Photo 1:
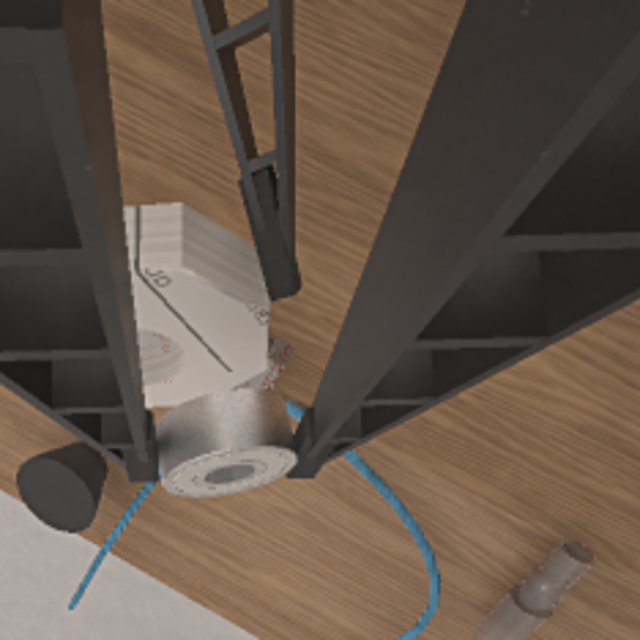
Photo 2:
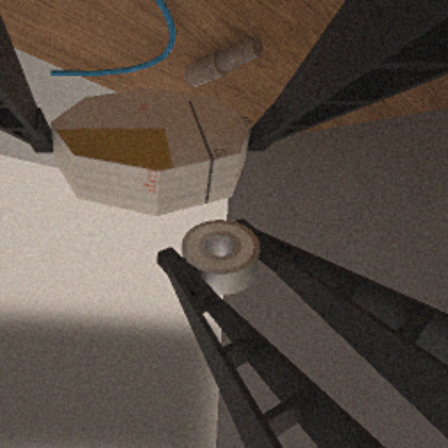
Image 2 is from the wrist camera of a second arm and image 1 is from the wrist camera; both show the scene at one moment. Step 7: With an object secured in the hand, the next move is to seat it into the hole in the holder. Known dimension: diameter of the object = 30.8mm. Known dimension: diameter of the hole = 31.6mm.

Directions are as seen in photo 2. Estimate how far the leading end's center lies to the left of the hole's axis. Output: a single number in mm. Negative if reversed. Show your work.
Leading end at [219, 245], hole at [135, 161]
Gap along the axis ≈ 31.3 mm
Pushed straight in, it lands at [231, 178]
Its miss has a component of 96.8 px to the right
Scale that way ≈ 2.7 px/mm
Offset = 96.8 / 2.7 = 35.9 mm
Answer: -35.9
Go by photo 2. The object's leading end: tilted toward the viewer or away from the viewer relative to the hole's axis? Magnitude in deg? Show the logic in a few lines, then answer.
Leading end at [219, 245]
10 mm back along its center line: [219, 262]
If it were straight, that would be at [216, 263]
The difference has a component of 1.8 px away from the viewer
At about 1.58 px/mm, that's 1.8 / 1.58 = 1.1 mm
Its rear end leans asin(1.1 / 10) = 6° that way, so its leading end points toward the viewer
Answer: toward, 6 degrees
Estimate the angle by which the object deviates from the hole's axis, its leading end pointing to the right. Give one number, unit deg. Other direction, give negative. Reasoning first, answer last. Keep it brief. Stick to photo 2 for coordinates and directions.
Leading end at [219, 245]
10 mm back along its center line: [219, 262]
If it were straight, that would be at [216, 263]
The difference has a component of 3.1 px to the right
At about 2.45 px/mm, that's 3.1 / 2.45 = 1.3 mm
Its rear end leans asin(1.3 / 10) = 7° that way, so its leading end points to the left
Answer: -7
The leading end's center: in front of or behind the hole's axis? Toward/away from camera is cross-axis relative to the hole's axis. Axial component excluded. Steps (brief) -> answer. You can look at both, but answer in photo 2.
Photo 2: leading end at [219, 245], hole at [135, 161]
Photo 1: leading end at [219, 421], hole at [129, 359]
Let g be the gap along the axis, d the offset away from photo 2's camera, and s the offset to the right in photo 2
s ≈ 35.8 mm
In photo 2 it looks 33.3 mm out along the axis: 0.88 g - 0.46 d + 0.06 s = 33.3
In photo 1 it looks 12.6 mm out along the axis: 0.87 g + 0.36 d - 0.33 s = 12.6
Solving: g = 31.3 mm, d = -7.8 mm
Answer: in front
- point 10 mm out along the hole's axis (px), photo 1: [128, 392]
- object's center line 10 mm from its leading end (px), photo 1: [227, 462]
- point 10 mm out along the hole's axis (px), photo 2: [135, 183]
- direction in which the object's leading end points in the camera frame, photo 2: [-0.15, -0.75, -0.65]
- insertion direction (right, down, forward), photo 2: [-0.01, -0.81, -0.58]
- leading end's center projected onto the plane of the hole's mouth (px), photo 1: [218, 297]
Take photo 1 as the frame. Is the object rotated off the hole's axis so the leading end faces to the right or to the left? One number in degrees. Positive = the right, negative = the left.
-10
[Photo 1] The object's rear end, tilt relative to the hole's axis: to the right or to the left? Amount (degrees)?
right, 10 degrees
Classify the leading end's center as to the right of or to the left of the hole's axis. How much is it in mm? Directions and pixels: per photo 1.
right, 22.9 mm
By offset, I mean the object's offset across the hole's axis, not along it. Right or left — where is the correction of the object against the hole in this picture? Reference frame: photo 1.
Left
